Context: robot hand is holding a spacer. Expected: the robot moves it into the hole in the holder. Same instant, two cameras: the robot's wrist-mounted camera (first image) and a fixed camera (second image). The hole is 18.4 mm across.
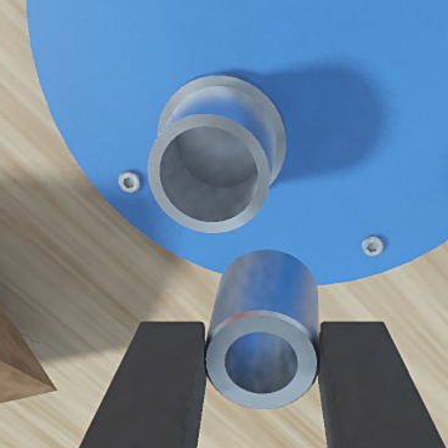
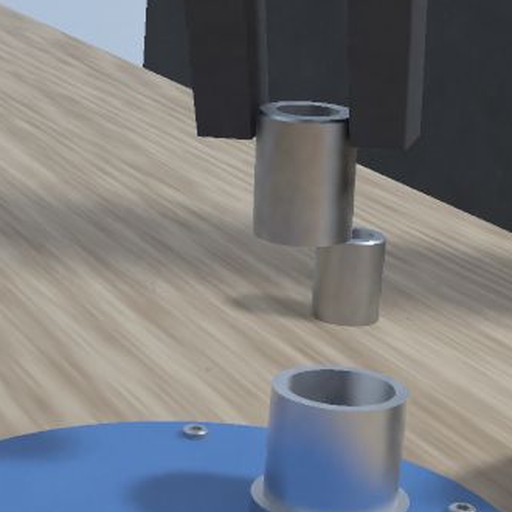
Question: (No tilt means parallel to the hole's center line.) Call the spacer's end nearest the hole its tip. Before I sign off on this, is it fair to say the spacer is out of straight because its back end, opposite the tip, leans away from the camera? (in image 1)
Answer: No
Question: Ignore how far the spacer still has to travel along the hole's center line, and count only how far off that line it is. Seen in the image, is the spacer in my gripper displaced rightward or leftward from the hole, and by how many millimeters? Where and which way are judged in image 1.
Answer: Rightward, 15.2 mm
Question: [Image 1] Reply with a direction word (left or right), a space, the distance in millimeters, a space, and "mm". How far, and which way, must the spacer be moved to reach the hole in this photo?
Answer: left 15.2 mm
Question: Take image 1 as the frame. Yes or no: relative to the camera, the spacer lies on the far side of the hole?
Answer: Yes
